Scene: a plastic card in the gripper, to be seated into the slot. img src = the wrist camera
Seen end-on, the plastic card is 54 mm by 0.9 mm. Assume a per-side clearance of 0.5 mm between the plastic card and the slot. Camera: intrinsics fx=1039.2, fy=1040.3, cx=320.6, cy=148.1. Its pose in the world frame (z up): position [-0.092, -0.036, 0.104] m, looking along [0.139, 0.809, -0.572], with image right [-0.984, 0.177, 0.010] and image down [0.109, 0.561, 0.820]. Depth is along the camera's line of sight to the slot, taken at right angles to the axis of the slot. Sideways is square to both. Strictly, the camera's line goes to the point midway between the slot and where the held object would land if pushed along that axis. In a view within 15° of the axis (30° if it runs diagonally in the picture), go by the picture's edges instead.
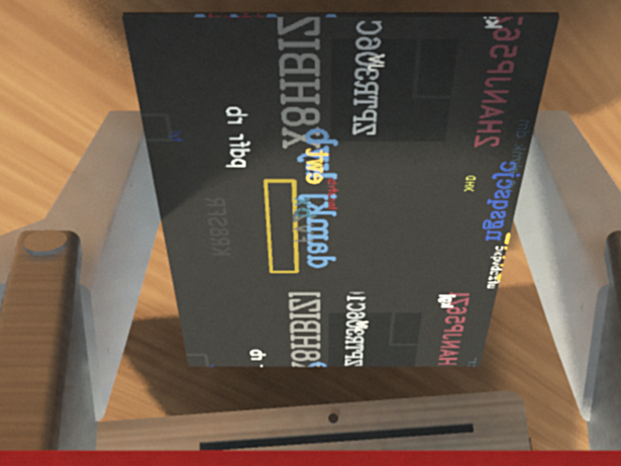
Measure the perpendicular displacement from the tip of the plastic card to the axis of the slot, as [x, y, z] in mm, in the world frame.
[3.6, 0.0, 6.5]

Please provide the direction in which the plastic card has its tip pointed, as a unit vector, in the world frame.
[0.18, 0.98, 0.11]

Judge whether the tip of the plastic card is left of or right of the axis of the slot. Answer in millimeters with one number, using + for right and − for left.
5.8

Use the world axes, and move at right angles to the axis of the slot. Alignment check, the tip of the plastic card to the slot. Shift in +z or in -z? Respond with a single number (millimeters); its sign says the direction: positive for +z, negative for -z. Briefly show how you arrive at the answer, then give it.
Move right ≈ -5.8 mm, along [-0.92, 0.00, -0.38]
Move away from the camera ≈ -4.6 mm, along [0.38, 0.00, -0.92]
z: -5.8 × -0.38 + -4.6 × -0.92 = 6.4 mm
=> 6.4

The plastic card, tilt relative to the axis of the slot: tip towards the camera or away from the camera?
Towards

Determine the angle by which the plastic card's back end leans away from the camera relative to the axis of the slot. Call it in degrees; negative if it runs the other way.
2

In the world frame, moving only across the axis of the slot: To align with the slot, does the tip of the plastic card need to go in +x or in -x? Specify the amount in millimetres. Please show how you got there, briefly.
Move right ≈ -5.8 mm, along [-0.92, 0.00, -0.38]
Move away from the camera ≈ -4.6 mm, along [0.38, 0.00, -0.92]
x: -5.8 × -0.92 + -4.6 × 0.38 = 3.6 mm
=> +x, 3.6 mm

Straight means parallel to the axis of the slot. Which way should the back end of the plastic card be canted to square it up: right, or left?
It should be canted left.

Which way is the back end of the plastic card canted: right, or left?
It's canted right.

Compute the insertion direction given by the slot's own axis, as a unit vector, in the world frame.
[0.00, 1.00, 0.00]

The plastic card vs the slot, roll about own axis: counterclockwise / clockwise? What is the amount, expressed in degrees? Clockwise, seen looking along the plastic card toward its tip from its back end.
0°

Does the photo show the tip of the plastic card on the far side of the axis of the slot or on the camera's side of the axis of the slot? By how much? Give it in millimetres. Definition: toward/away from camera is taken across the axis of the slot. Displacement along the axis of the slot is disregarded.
Far side, 4.6 mm

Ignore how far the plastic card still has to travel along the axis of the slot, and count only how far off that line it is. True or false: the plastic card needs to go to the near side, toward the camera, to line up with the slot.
True

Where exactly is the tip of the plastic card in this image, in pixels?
(334, 365)

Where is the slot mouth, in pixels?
(333, 437)

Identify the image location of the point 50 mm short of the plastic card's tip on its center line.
(337, 196)

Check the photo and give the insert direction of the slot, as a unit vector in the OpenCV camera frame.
[0.18, 0.56, 0.81]

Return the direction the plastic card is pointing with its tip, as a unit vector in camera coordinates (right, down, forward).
[0.00, 0.66, 0.75]

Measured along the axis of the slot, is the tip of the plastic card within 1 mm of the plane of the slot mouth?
No

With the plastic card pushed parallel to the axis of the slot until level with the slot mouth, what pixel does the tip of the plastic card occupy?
(350, 404)

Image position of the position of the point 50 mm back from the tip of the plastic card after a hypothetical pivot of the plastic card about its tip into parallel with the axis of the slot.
(277, 231)
